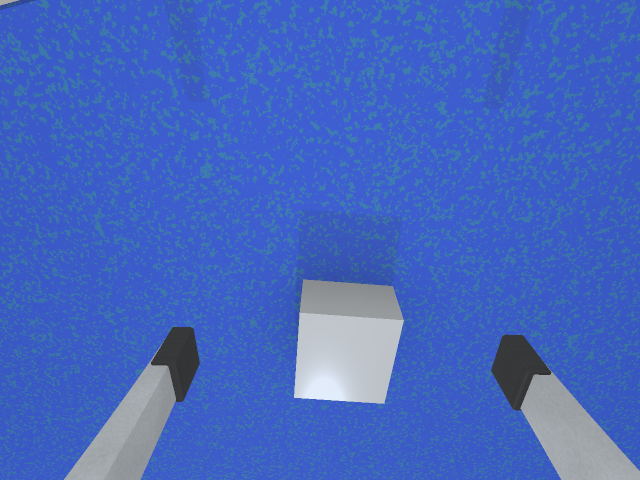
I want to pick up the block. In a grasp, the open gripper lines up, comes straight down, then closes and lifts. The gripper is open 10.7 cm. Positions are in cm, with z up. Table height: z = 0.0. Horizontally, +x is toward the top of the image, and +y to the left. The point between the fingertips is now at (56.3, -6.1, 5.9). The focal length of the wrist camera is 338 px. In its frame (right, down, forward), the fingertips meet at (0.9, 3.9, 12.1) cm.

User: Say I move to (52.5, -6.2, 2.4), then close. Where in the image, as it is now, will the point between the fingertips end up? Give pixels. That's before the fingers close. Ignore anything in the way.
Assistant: (341, 356)

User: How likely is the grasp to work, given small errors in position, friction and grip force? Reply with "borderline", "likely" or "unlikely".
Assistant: likely

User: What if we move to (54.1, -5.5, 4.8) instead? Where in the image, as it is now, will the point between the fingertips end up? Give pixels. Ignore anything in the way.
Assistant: (330, 371)

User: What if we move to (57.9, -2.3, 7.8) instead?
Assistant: (219, 354)

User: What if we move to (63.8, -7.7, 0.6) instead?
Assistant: (384, 113)

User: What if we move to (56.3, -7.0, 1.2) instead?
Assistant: (359, 279)

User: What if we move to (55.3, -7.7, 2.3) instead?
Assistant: (375, 309)

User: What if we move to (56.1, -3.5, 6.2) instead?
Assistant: (274, 357)

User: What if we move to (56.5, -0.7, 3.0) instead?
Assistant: (217, 295)
